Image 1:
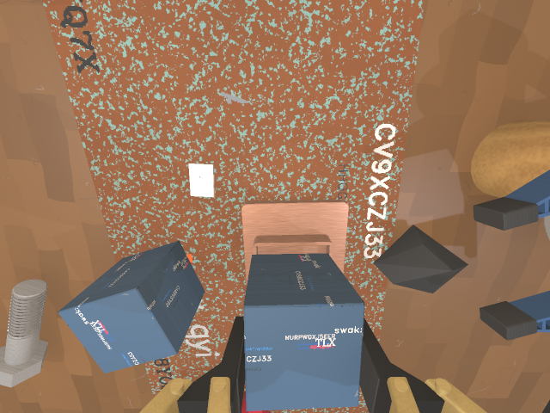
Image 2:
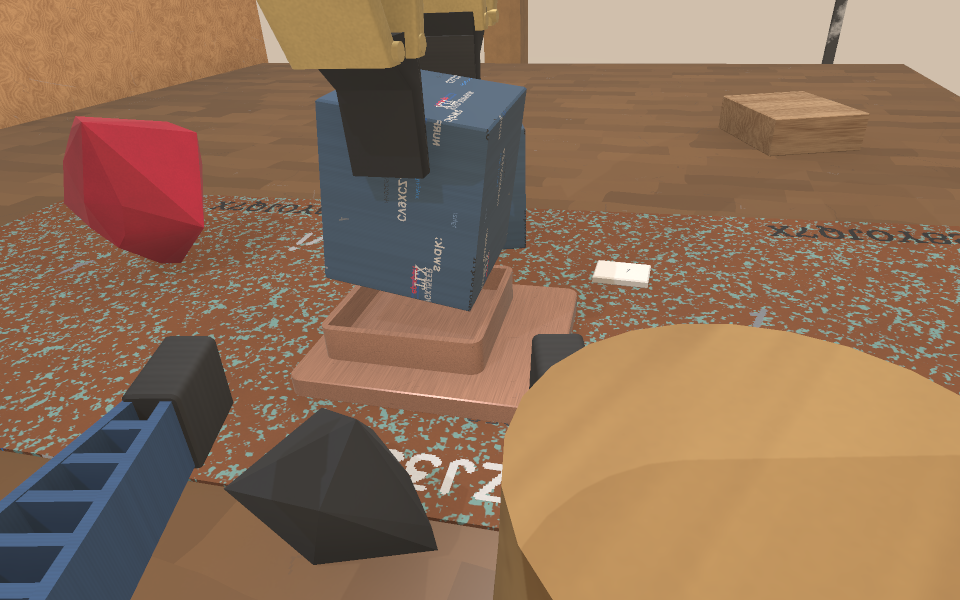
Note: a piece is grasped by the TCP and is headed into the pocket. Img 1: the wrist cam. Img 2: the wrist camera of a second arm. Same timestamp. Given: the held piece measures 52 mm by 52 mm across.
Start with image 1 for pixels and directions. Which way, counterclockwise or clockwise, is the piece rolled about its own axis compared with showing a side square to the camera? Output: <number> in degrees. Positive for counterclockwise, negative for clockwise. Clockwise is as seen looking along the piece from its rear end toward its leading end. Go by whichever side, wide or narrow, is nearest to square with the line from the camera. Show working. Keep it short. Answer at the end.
Across its leading end, its midline runs from [253, 289] to [325, 288]
Square to the camera, that would run from [254, 296] to [325, 281]
So it's rolled about 11° clockwise
Answer: -11

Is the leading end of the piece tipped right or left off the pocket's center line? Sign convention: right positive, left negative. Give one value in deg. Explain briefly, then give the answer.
Leading end at [289, 288]
50 mm back along its center line: [300, 341]
If it were straight, that would be at [295, 354]
The difference has a component of 5.7 px right
At about 2.03 px/mm, that's 5.7 / 2.03 = 2.8 mm
Its rear end leans asin(2.8 / 50) = 3° that way, so its leading end points left
Answer: -3

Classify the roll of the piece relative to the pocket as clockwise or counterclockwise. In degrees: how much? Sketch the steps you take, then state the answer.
Across its leading end, its midline runs from [253, 289] to [325, 288]
Matched to the pocket, that would run from [253, 290] to [325, 287]
So it's rolled about 1° clockwise
Answer: Clockwise, 1°

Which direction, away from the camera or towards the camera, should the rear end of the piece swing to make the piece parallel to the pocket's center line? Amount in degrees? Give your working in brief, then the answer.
Leading end at [289, 288]
50 mm back along its center line: [300, 341]
If it were straight, that would be at [295, 354]
The difference has a component of 11.5 px towards the camera
At about 1.56 px/mm, that's 11.5 / 1.56 = 7.4 mm
Its rear end leans asin(7.4 / 50) = 9° that way, so its leading end points away from the camera
Answer: Away, 9°
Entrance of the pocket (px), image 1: [292, 277]
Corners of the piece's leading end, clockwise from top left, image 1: [252, 255], [326, 253], [324, 320], [254, 322]
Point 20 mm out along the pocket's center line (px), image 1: [295, 295]
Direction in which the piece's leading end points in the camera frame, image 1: [-0.04, -0.16, 0.99]
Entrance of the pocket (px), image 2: [423, 294]
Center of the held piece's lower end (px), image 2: [422, 259]
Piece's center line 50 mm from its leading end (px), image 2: [428, 127]
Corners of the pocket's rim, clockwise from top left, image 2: [384, 259], [506, 268], [473, 339], [327, 324]
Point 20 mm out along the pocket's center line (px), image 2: [418, 246]
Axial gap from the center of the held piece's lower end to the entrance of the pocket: 13.2 mm
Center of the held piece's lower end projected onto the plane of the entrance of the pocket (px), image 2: [425, 290]
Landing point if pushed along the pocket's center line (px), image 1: [288, 277]
